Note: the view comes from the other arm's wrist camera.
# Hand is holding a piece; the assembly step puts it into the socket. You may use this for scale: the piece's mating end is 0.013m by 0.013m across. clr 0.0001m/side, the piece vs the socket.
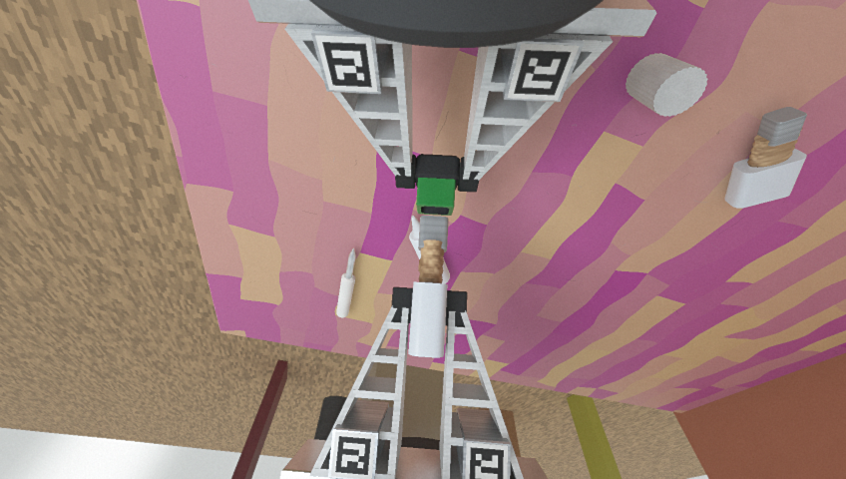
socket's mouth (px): [434, 210]
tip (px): [434, 219]
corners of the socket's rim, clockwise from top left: [420, 205], [449, 207], [448, 214], [421, 213]
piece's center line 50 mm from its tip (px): [427, 328]
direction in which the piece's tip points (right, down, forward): [0.07, -0.98, 0.16]
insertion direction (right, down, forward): [0.07, -0.98, 0.16]
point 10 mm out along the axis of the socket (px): [433, 231]
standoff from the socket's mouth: 4.1 mm
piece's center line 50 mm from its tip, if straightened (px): [427, 328]
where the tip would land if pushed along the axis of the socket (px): [434, 210]
